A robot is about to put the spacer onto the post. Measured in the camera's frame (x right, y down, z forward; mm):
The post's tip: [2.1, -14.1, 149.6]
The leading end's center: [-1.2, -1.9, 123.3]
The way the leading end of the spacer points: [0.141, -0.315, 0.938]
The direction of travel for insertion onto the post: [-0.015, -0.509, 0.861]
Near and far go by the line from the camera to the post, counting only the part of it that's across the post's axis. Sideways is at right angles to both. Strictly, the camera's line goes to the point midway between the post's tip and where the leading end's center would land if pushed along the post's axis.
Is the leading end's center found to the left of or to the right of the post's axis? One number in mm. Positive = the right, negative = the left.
-3.6
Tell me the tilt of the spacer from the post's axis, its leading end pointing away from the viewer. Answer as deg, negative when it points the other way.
12.3
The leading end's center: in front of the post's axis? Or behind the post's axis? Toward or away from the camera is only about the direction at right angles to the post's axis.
in front
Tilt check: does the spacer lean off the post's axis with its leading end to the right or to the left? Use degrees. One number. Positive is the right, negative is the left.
8.5
